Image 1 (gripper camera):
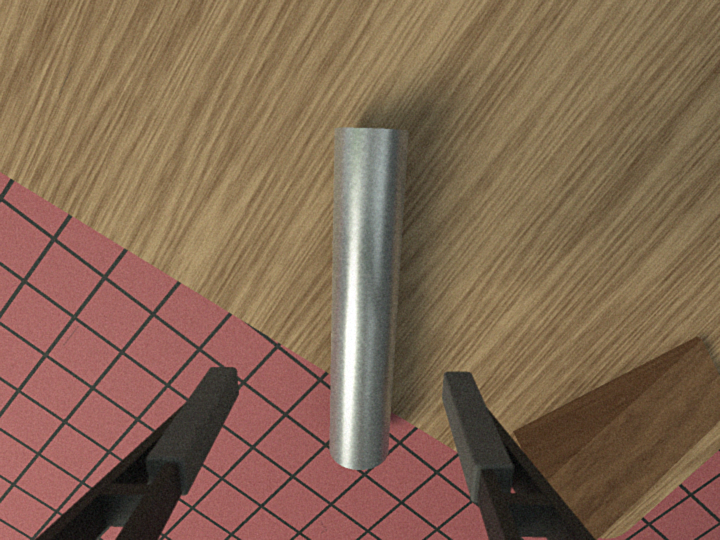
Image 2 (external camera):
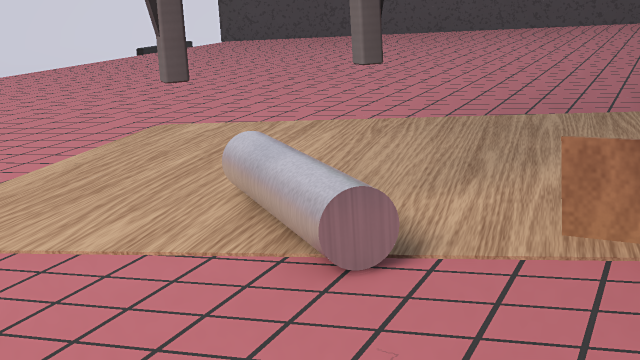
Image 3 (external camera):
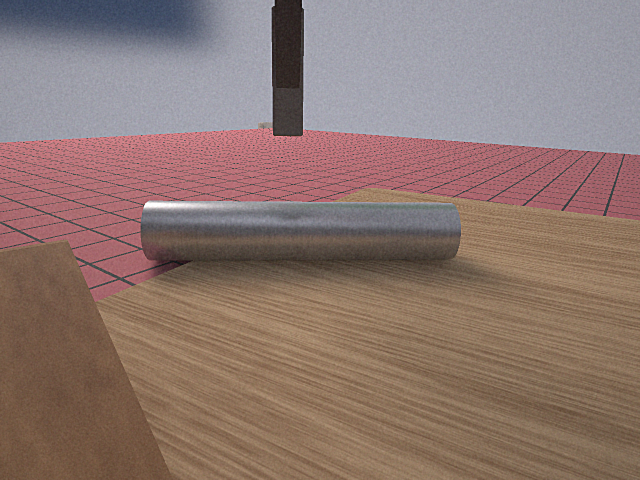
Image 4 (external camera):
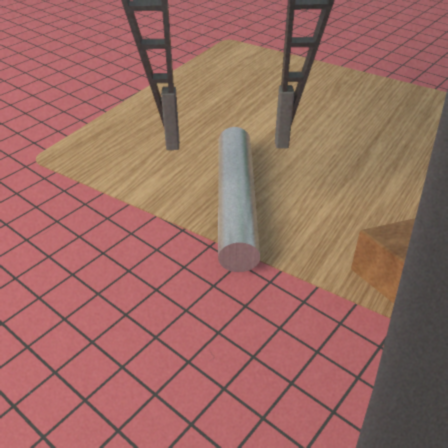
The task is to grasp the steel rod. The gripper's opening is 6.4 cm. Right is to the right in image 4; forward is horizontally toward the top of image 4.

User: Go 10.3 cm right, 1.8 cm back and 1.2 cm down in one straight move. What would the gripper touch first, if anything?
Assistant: Nothing
